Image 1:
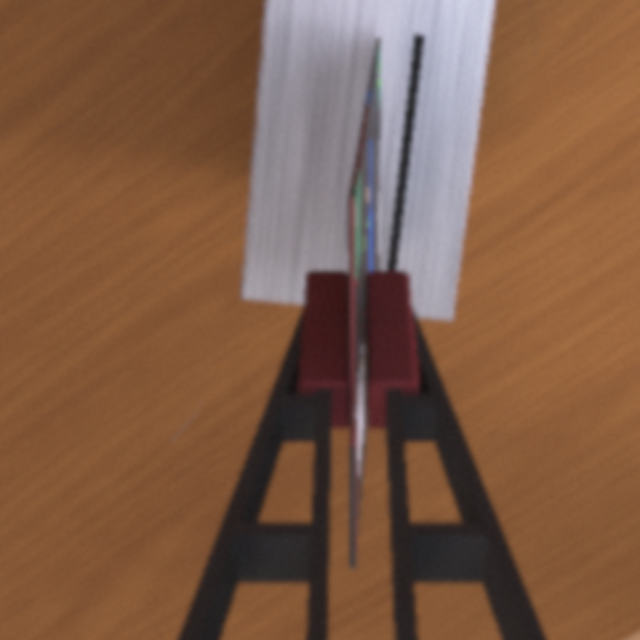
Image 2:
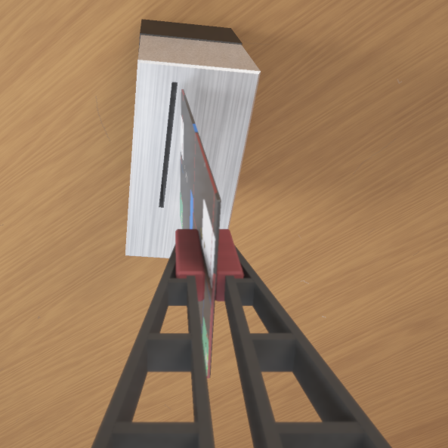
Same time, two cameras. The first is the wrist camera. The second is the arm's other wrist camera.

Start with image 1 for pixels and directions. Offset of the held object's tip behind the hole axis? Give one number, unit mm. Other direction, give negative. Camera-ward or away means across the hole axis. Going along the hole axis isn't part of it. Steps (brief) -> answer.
Image 1: tip at [378, 166], hole at [404, 164]
Image 2: tip at [181, 156], hole at [167, 149]
Let g be the gap along the axis, d the offset away from image 1's camera, and s the offset to the right in image 1
s ≈ -5.4 mm
In image 1 it looks 0.1 mm out along the axis: 0.31 g + 0.95 d + 0.04 s = 0.1
In image 2 it looks 3.0 mm out along the axis: 0.41 g - 0.91 d - 0.02 s = 3.0
Solving: g = 4.5 mm, d = -1.1 mm
=> -1.1

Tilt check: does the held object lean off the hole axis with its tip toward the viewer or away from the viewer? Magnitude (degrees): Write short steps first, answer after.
If it were straight, the held object would be seen about 18° from end-on
It's seen about 20° from end-on
Its tail end leans 20 - 18 = 2° away from the viewer, so its tip points toward the viewer
=> toward, 2°

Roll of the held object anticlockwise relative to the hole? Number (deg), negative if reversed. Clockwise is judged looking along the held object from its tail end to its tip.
6

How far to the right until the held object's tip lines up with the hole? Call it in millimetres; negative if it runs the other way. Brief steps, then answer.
Tip at [378, 166], hole at [404, 164]
Gap along the axis ≈ 4.4 mm
Pushed straight in, it lands at [378, 159]
Its miss has a component of 26.1 px to the left
Scale that way ≈ 4.82 px/mm
Offset = 26.1 / 4.82 = 5.4 mm
=> 5.4
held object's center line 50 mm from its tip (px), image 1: [365, 272]
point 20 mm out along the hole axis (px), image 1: [406, 196]
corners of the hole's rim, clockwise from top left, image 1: [414, 34], [425, 35], [395, 287], [384, 286]
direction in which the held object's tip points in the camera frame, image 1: [0.06, -0.27, 0.96]
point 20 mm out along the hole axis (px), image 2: [168, 172]
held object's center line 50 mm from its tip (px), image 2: [195, 221]
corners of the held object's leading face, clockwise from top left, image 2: [181, 92], [183, 92], [181, 211], [179, 211]
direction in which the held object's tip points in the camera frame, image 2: [-0.06, -0.49, 0.87]
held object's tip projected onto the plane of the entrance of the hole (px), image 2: [180, 151]
